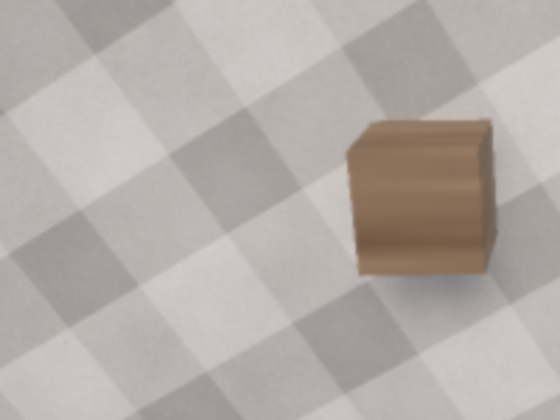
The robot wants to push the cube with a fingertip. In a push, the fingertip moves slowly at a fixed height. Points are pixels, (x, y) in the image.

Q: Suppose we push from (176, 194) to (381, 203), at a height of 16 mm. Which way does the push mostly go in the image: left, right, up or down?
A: right

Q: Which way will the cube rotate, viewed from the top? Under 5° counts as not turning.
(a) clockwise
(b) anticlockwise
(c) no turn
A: c
